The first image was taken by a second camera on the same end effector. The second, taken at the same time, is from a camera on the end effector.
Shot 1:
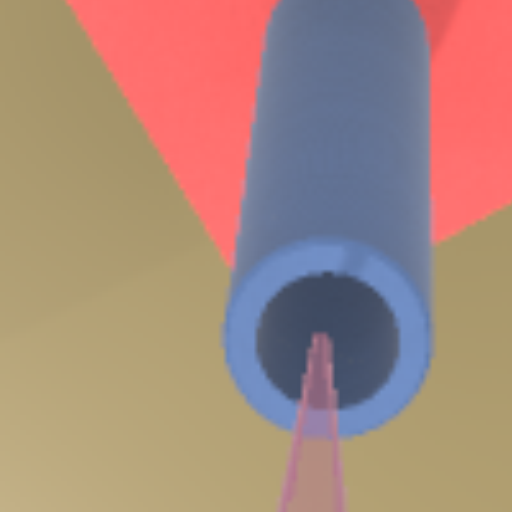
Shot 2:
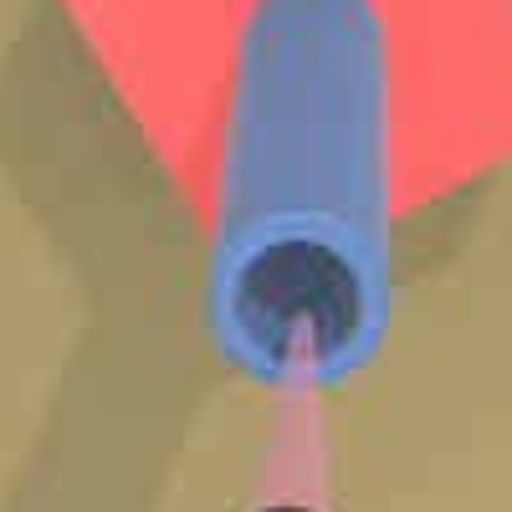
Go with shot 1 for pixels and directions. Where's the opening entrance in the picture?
(327, 342)
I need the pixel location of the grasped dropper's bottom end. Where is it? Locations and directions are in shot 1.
(321, 339)
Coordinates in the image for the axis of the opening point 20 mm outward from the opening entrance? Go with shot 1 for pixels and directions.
(320, 455)
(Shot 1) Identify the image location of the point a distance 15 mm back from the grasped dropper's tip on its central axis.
(316, 421)
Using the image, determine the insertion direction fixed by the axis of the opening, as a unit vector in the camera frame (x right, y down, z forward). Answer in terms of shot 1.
[0.00, -0.53, 0.85]
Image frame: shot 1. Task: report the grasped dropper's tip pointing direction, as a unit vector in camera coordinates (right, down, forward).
[-0.01, -0.52, 0.85]
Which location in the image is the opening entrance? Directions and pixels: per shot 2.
(298, 302)
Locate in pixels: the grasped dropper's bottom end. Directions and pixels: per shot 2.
(303, 317)
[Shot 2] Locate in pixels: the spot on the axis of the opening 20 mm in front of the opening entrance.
(293, 399)
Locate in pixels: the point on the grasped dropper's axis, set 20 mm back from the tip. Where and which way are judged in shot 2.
(296, 419)
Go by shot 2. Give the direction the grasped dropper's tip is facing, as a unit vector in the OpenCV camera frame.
[0.01, -0.54, 0.84]
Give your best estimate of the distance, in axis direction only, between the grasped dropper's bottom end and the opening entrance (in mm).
1.5
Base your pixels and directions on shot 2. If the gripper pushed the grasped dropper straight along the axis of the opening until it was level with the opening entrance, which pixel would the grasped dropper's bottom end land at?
(304, 311)
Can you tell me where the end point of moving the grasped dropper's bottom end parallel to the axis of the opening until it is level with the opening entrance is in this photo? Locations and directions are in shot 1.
(321, 331)
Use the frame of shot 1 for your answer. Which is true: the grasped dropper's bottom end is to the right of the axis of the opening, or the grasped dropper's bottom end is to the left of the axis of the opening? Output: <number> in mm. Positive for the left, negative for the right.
0.5
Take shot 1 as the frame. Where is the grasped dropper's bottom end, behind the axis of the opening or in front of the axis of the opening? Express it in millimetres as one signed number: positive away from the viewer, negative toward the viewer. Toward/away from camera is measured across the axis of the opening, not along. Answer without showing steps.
-0.7
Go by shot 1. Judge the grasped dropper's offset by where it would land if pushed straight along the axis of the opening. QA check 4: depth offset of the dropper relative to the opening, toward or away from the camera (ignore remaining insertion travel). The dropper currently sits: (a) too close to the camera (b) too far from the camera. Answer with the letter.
a
